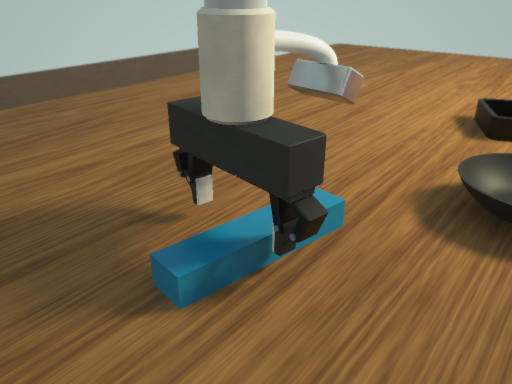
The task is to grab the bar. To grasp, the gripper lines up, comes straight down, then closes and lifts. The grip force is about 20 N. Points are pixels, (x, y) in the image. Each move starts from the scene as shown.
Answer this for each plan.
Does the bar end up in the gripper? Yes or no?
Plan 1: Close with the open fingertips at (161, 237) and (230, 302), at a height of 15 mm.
Yes
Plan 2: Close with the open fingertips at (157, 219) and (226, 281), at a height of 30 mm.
No
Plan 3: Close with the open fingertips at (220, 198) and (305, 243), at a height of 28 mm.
No
